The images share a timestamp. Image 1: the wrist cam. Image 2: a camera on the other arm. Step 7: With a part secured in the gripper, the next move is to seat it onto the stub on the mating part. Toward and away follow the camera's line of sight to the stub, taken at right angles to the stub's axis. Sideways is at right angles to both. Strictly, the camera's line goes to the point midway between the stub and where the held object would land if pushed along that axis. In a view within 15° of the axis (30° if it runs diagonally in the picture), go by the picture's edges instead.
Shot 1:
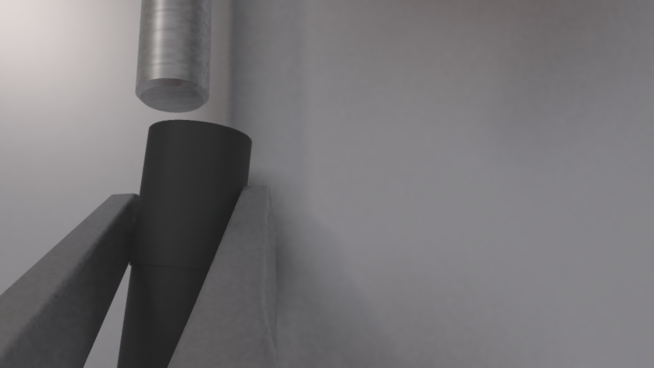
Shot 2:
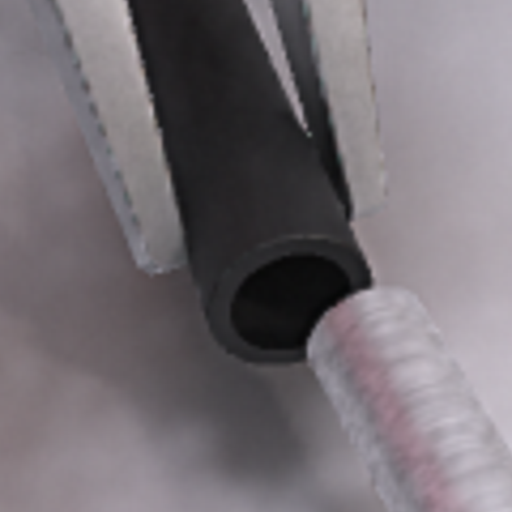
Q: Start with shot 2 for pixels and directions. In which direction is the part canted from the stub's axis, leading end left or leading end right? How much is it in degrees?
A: left, 4.4 degrees

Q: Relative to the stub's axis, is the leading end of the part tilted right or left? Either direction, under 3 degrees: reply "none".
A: left

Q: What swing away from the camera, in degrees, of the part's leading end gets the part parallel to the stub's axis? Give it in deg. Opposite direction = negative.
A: +8.3

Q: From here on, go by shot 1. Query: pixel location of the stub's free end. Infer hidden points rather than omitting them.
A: (172, 99)

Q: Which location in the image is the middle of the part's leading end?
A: (201, 134)

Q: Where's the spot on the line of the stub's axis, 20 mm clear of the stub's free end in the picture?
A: (167, 205)

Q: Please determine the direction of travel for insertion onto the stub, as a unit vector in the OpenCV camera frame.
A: [-0.03, -0.95, 0.32]

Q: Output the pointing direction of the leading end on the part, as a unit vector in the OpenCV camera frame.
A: [0.08, -0.98, 0.21]

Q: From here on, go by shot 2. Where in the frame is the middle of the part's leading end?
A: (291, 303)

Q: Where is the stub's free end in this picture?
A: (361, 326)

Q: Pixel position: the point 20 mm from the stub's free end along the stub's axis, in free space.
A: (290, 201)

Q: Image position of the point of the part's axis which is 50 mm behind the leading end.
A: (191, 52)

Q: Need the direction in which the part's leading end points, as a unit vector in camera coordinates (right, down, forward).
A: [0.23, 0.63, -0.74]

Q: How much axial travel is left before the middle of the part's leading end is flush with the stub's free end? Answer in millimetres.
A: 7 mm

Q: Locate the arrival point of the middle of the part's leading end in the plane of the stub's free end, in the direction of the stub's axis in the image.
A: (315, 347)

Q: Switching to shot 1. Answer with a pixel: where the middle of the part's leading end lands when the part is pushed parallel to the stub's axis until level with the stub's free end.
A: (202, 100)
